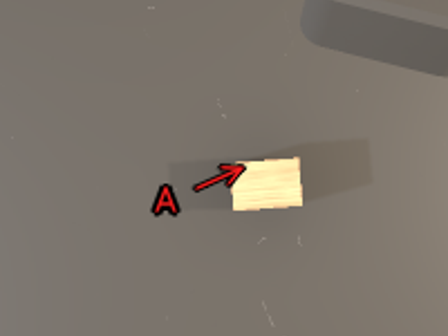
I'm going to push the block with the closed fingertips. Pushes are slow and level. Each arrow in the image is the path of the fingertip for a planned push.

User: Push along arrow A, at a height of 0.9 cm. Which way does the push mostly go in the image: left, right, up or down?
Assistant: right

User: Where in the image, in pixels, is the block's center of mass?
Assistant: [265, 184]

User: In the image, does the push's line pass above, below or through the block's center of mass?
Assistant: Above it

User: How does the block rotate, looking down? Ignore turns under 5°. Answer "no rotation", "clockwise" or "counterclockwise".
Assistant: clockwise
